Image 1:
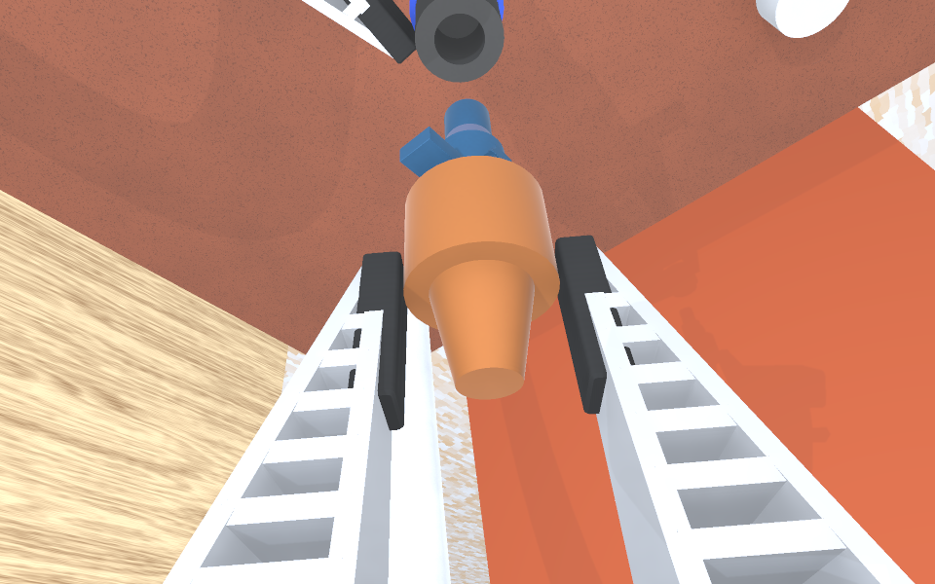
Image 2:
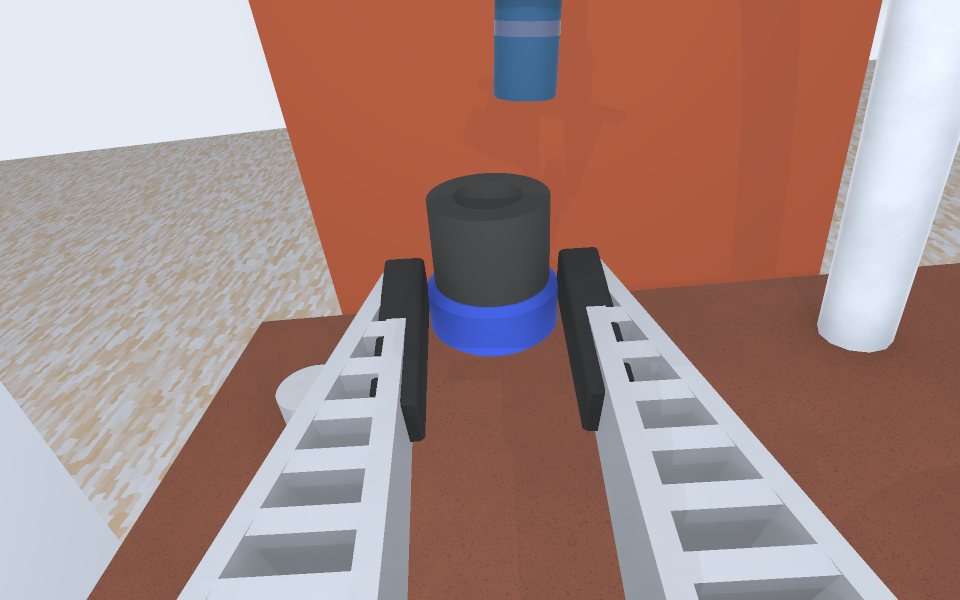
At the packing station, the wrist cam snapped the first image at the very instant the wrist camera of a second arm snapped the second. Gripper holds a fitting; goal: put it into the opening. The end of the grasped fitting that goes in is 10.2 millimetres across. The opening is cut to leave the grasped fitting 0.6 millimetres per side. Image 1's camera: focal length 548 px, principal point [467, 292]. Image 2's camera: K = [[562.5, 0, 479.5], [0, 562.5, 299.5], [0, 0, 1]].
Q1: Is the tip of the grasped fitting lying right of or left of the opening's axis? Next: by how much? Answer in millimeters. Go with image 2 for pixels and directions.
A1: right, 6.5 mm
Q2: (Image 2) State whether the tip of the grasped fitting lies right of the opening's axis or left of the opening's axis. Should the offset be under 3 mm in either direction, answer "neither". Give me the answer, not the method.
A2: right
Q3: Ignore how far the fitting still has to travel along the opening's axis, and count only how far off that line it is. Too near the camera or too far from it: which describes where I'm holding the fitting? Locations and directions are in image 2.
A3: Too far from it.
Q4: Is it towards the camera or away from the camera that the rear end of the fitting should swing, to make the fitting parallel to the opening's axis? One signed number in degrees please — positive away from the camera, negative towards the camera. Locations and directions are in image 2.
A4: -3.9
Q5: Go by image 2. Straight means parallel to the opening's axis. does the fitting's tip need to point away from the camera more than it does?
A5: yes
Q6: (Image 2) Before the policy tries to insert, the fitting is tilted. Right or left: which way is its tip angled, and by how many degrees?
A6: Left, 3.0 degrees
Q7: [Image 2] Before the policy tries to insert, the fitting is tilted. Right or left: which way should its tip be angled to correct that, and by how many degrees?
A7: Right, 3.0 degrees
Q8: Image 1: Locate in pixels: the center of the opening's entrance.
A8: [459, 40]
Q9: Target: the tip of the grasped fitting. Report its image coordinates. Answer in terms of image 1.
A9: [466, 117]
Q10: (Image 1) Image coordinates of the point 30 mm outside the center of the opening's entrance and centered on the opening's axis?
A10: [466, 110]
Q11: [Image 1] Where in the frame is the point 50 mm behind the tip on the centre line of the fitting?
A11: [482, 296]
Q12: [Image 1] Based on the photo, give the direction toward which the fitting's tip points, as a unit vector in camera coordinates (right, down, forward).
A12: [-0.05, -0.80, 0.60]
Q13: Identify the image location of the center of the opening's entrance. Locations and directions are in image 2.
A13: [487, 194]
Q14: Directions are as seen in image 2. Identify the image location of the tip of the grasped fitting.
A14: [524, 96]
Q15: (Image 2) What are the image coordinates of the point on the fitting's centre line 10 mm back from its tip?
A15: [527, 28]
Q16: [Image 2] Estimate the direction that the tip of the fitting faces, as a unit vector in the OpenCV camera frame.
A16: [0.00, 0.88, 0.48]
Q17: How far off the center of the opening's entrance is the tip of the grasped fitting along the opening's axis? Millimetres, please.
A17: 12.7 mm
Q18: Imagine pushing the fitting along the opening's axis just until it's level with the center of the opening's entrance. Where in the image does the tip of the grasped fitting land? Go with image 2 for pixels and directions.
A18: [525, 171]
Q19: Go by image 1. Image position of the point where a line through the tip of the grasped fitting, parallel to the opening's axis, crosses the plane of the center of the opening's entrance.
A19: [464, 89]
